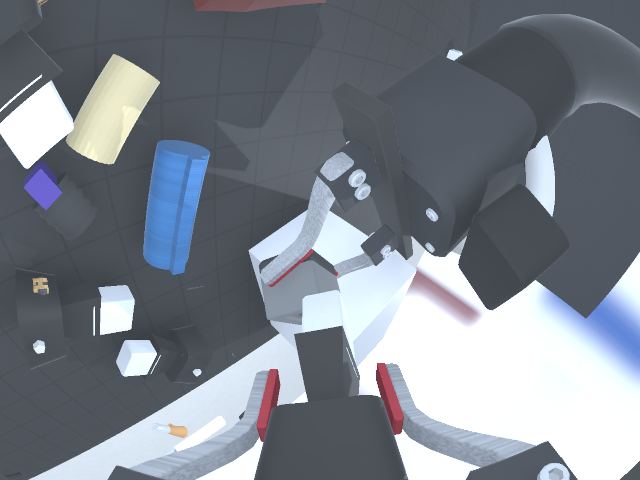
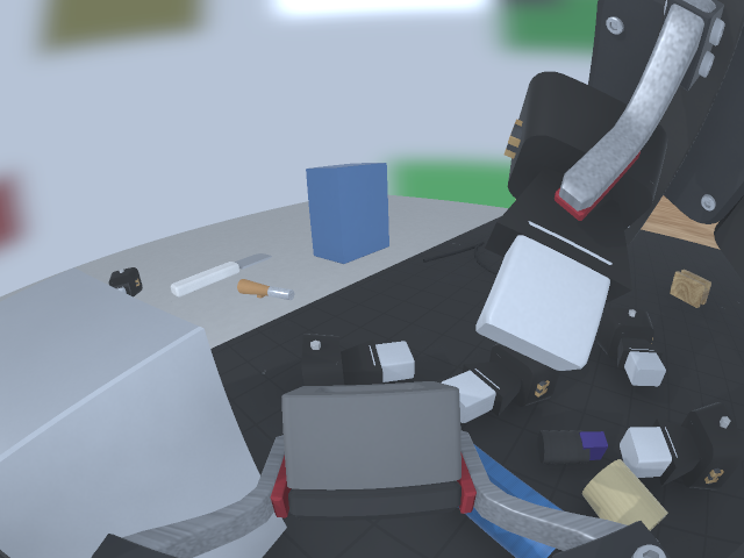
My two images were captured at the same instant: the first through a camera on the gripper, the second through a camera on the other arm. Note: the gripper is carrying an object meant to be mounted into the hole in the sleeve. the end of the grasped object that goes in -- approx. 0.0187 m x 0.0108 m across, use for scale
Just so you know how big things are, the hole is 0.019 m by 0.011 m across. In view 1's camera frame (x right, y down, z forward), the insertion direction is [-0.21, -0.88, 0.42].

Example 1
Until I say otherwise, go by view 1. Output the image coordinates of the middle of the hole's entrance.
x=309, y=316
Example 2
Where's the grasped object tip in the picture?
x=328, y=312
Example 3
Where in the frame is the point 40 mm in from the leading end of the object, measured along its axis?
x=337, y=447
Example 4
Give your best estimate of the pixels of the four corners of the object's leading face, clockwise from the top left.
x=302, y=296, x=338, y=289, x=350, y=326, x=318, y=331
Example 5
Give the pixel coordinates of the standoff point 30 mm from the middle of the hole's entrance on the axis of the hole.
x=325, y=389
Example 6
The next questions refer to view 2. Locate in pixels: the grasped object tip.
x=527, y=349
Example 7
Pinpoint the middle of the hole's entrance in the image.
x=369, y=388
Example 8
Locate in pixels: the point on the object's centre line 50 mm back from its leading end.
x=587, y=139
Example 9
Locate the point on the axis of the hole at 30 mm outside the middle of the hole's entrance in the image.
x=363, y=243
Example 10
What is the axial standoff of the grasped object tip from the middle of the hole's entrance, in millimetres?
5.4 mm
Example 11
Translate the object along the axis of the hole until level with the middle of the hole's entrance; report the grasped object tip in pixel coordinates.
x=529, y=381
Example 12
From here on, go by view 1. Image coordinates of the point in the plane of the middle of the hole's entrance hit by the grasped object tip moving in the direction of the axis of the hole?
x=324, y=295
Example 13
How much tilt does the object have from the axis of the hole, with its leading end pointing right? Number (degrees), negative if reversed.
8.0
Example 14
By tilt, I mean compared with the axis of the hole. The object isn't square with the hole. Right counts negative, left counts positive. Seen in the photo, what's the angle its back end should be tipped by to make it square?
-8.0°
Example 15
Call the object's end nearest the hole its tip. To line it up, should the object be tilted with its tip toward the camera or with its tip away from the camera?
Tilt it 29.0° with its tip toward the camera.
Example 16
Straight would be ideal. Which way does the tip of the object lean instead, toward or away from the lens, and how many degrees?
Away from the lens, 29.0°
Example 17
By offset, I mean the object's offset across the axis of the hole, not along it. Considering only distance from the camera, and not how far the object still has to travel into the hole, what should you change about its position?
Move it farther from the camera
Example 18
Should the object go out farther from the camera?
Yes
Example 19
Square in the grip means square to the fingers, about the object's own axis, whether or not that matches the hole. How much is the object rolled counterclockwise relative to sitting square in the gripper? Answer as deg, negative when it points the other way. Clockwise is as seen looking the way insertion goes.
11.8
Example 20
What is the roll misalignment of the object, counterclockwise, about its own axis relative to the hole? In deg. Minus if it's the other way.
-10.5
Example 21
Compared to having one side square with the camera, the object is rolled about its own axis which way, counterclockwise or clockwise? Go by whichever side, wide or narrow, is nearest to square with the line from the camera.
counterclockwise
